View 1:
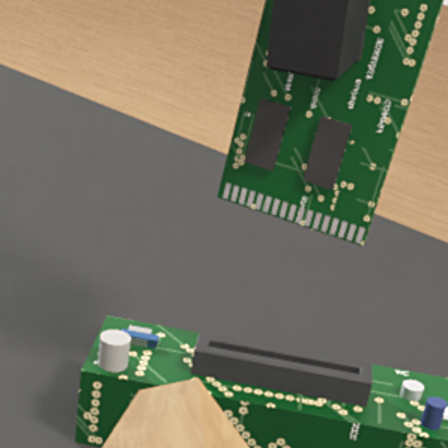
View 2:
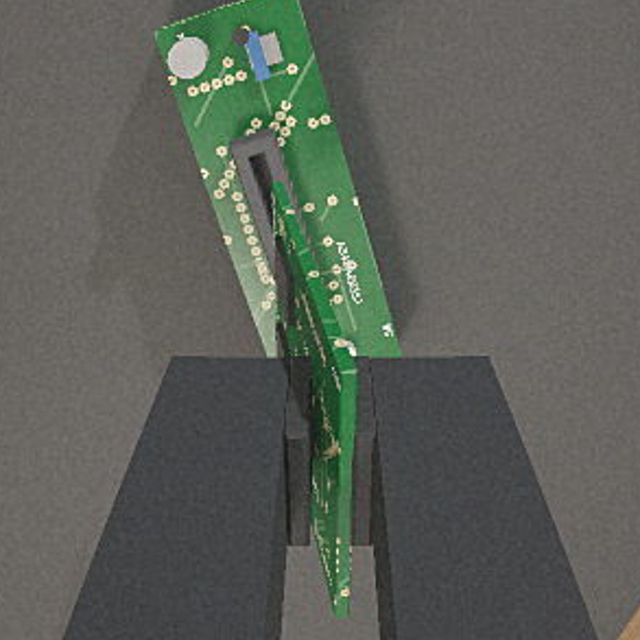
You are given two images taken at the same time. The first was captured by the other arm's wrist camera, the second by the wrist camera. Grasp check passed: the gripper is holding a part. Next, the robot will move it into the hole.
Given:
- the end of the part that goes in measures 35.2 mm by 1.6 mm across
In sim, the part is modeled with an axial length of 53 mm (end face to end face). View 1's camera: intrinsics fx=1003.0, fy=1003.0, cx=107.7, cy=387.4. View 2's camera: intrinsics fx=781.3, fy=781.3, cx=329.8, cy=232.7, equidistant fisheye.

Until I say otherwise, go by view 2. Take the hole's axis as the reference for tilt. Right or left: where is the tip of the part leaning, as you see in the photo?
left
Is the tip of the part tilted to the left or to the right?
The tip is tilted to the left.
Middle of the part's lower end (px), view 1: (288, 220)
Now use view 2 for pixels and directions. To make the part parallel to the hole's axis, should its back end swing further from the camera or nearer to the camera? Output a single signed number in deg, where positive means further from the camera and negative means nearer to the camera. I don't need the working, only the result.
-3
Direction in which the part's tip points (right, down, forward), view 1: [-0.18, 0.86, 0.47]
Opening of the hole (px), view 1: (283, 356)
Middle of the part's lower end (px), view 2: (279, 285)
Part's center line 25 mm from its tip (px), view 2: (303, 369)
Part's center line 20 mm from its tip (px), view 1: (313, 133)
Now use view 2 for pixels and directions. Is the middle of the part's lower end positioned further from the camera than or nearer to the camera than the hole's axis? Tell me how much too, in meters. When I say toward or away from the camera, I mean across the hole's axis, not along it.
0.0050 m nearer
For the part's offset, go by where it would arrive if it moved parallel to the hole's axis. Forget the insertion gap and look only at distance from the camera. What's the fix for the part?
Move it away from the camera.
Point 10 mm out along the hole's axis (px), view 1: (291, 320)
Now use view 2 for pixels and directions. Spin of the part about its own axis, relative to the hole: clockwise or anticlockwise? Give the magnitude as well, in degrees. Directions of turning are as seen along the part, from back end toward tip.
16° clockwise
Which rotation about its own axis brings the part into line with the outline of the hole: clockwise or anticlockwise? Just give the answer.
Anticlockwise
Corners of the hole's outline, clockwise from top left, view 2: (248, 157), (263, 153), (316, 314), (302, 318)
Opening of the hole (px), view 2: (283, 239)
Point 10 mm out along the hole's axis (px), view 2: (284, 257)
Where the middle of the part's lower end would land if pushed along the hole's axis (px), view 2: (276, 216)
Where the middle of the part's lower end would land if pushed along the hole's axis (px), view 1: (262, 352)
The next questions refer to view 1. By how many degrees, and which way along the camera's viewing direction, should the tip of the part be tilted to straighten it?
5° away from the camera
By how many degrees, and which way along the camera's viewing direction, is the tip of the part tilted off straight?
5° toward the camera
